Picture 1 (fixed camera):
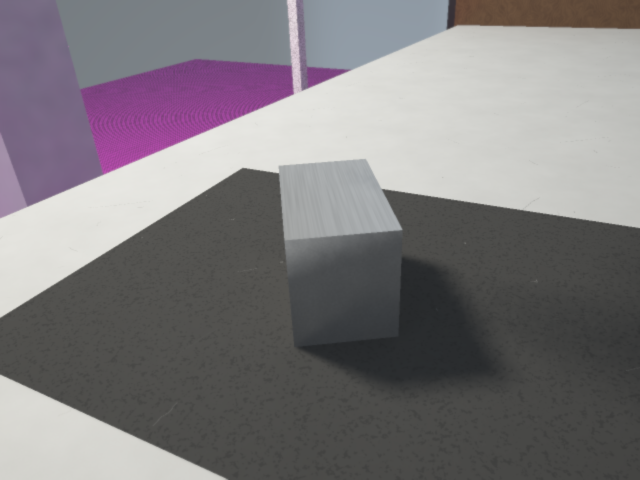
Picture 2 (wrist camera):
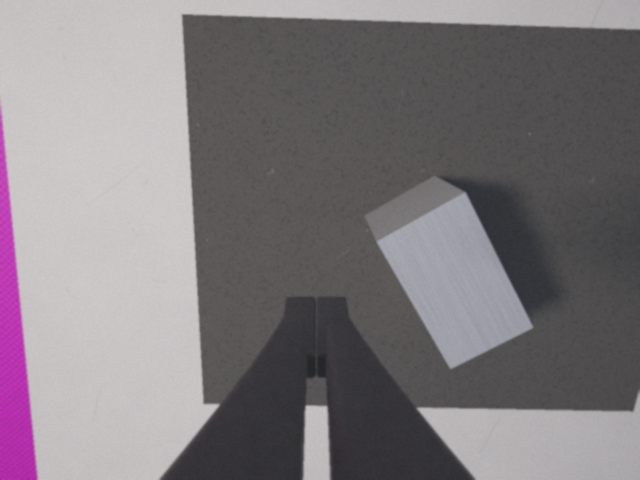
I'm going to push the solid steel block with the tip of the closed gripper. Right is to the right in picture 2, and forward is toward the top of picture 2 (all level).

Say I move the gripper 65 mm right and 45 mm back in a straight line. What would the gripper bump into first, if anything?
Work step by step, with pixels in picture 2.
Path of the gripper's tip: (316, 305) to (490, 415)
Height above the table: 212 mm to 212 mm
Nothing is in the way.
Answer: Nothing
